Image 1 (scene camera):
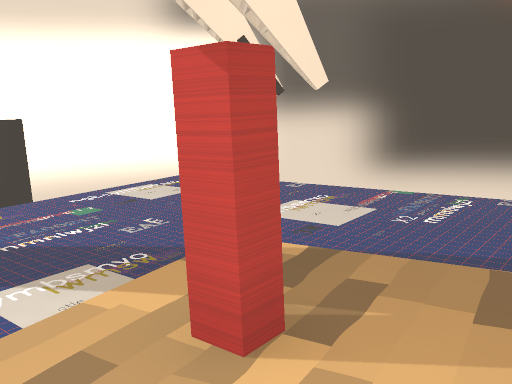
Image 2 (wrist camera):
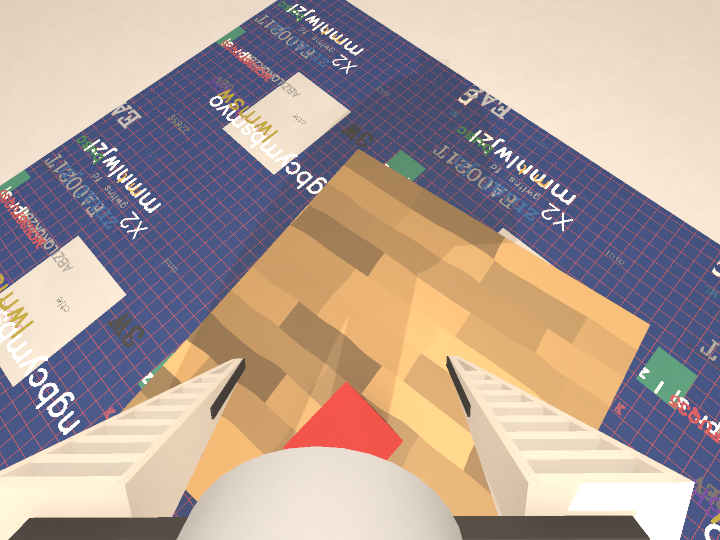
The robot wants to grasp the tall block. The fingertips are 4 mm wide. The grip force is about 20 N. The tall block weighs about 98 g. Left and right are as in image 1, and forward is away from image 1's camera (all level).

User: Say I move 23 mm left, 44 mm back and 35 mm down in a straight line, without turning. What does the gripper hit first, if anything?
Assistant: The tall block
